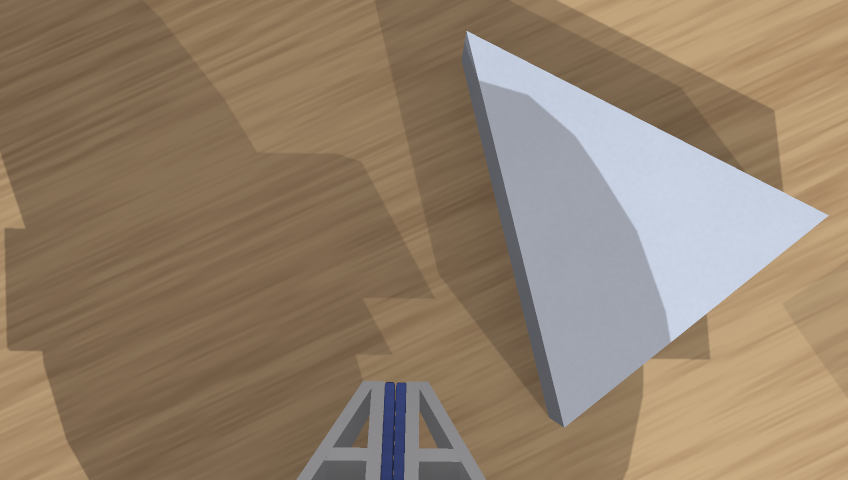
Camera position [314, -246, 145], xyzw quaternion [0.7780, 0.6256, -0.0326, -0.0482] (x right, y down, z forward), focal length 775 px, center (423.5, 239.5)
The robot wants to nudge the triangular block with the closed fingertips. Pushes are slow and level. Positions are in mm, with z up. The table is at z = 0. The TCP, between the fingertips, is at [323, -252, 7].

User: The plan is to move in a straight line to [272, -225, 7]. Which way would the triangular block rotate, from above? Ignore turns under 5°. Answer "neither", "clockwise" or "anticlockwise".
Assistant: clockwise
